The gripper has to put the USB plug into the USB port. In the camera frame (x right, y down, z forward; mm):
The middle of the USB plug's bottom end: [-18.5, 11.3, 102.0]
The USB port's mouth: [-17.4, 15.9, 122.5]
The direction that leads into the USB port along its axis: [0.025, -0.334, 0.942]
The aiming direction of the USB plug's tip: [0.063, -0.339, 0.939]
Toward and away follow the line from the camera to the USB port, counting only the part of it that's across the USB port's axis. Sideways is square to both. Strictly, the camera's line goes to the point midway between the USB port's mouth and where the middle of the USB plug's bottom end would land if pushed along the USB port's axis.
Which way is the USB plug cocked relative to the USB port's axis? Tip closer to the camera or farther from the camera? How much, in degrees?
Closer, 1°

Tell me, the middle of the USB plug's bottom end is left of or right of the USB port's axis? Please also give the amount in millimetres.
Left, 5 mm

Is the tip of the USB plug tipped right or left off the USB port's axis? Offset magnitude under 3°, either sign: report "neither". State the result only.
neither

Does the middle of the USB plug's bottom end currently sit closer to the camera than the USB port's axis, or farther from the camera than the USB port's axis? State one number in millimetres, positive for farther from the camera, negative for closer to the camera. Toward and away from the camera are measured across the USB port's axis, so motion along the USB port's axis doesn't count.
-10
